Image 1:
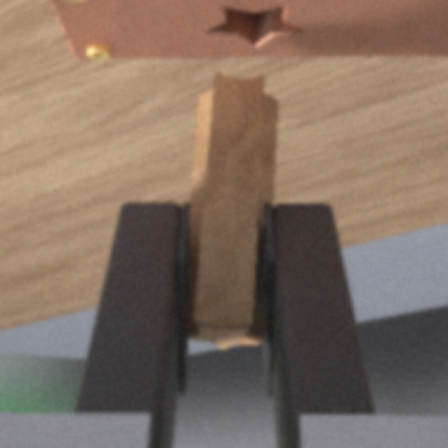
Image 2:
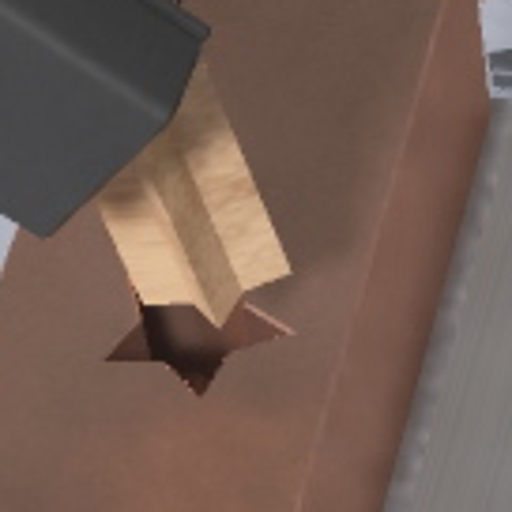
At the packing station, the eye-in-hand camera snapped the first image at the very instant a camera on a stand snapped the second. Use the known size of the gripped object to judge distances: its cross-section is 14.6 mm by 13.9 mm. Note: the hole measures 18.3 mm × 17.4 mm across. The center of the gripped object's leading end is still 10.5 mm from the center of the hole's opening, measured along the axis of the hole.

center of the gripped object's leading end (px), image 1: (239, 88)
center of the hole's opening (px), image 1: (254, 25)
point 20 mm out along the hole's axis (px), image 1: (255, 129)
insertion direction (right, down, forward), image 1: [0.01, -0.93, 0.38]
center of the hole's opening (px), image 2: (193, 322)
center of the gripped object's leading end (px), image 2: (218, 275)
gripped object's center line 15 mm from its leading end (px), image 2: (171, 168)
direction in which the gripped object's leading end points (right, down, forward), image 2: [0.20, 0.59, 0.78]
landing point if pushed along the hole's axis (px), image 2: (233, 349)
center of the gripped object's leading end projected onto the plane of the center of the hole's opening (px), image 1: (239, 36)
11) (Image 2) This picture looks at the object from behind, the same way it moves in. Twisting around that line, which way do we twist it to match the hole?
Counterclockwise.
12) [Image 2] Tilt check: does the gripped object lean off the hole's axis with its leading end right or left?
right
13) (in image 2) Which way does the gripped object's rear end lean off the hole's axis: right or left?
left
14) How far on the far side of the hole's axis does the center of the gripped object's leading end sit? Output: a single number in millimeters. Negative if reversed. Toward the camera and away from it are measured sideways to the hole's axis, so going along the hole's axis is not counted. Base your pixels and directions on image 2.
-4.5
